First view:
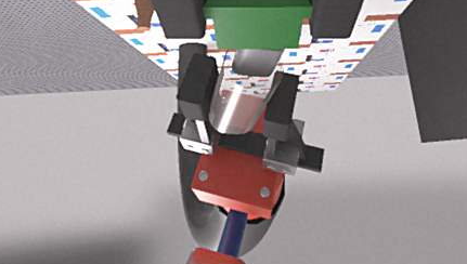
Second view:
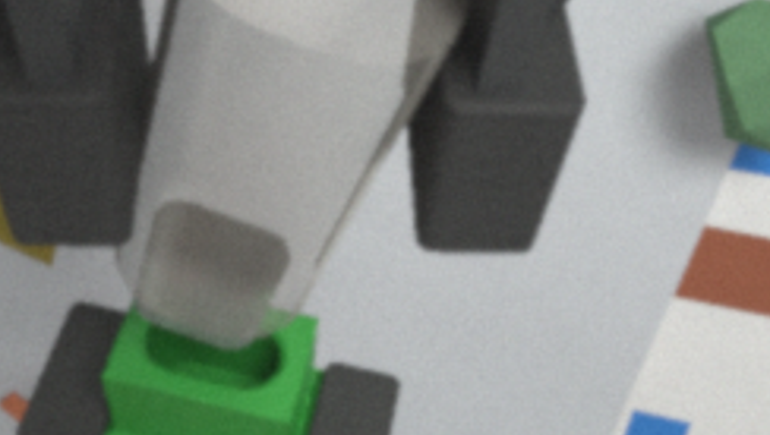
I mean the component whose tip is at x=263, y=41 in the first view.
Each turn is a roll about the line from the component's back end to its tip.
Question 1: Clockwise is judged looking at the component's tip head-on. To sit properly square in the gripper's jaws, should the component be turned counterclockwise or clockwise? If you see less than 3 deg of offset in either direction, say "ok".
clockwise
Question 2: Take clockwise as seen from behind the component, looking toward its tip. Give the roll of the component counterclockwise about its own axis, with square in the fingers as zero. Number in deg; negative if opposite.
-15.0
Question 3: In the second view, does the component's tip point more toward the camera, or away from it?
away
